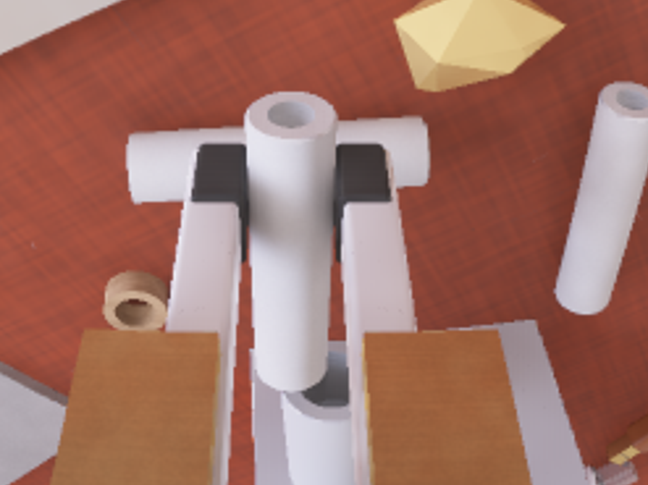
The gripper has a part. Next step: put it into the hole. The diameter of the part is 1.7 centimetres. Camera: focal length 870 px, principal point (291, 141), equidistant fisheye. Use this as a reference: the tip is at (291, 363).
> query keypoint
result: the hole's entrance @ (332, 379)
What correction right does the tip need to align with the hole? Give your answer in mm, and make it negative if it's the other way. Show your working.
Tip at (291, 363), hole at (332, 379)
Gap along the axis ≈ 5.8 mm
Pushed straight in, it lands at (292, 378)
Its miss has a component of 40.0 px left
Scale that way ≈ 4.14 px/mm
Offset = 40.0 / 4.14 = 9.7 mm
Final answer: 9.7
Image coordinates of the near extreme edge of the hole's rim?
(334, 408)
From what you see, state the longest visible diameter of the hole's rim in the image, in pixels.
71 px
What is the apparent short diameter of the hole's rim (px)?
56 px
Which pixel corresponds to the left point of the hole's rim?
(297, 381)
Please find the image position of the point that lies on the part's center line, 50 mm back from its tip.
(291, 201)
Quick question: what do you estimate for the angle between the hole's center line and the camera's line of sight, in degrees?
37 degrees
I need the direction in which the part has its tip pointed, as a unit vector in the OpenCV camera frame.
[0.00, 0.81, 0.58]
